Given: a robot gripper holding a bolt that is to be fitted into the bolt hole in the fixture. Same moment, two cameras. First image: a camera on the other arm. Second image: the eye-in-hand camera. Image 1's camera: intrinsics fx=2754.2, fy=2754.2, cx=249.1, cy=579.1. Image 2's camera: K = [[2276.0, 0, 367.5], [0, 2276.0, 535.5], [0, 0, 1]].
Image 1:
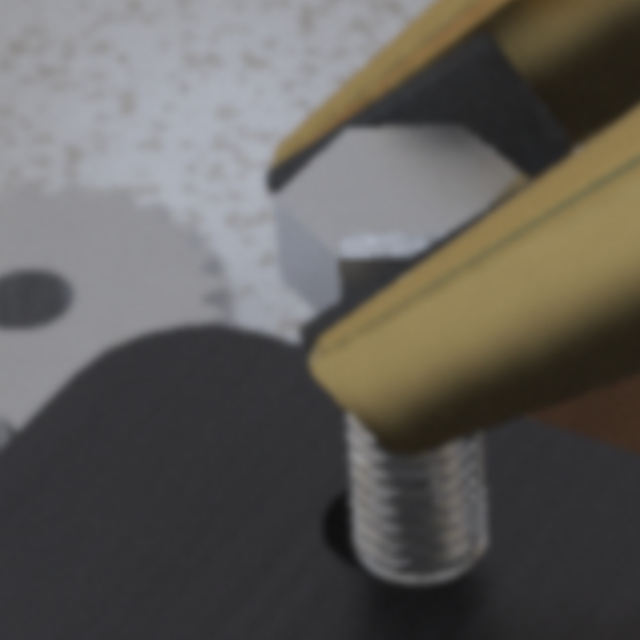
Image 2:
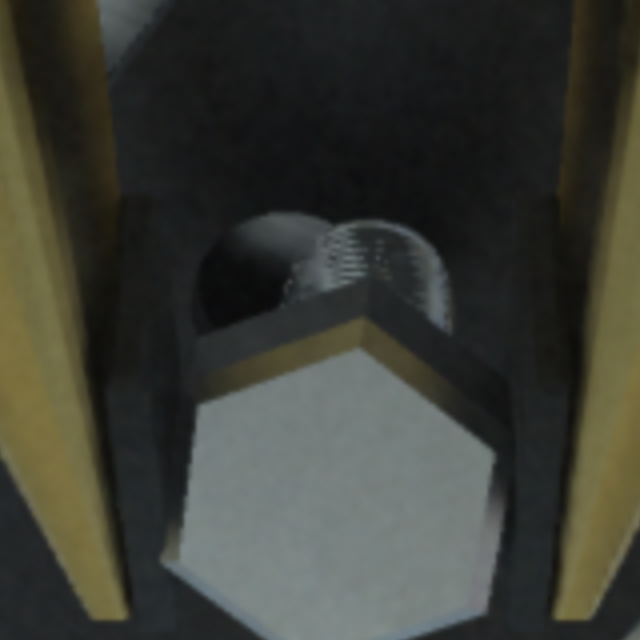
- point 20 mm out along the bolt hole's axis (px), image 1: (385, 320)
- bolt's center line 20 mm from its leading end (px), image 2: (350, 414)
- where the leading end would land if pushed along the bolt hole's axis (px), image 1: (421, 566)
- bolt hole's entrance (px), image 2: (286, 306)

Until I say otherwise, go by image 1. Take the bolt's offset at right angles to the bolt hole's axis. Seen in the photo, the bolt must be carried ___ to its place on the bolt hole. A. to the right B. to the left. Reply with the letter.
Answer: B

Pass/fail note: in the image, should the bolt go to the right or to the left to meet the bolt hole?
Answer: To the left

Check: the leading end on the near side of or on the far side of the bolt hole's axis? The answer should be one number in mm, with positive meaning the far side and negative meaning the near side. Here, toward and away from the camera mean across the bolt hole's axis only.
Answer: -4.9

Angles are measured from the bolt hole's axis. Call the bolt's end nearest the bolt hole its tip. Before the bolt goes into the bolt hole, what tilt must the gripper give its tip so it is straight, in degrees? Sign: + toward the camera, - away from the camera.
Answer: -3°

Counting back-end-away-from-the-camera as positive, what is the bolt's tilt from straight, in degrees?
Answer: 3 degrees
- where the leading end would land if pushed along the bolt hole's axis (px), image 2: (371, 287)
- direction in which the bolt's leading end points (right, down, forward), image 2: [0.05, -0.39, 0.92]
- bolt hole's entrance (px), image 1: (395, 524)
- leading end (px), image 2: (371, 298)
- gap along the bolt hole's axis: 2.1 mm

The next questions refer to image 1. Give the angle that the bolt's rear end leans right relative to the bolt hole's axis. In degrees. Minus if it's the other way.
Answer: 0
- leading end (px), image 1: (420, 545)
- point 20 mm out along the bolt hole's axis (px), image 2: (273, 422)
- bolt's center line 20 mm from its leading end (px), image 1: (410, 329)
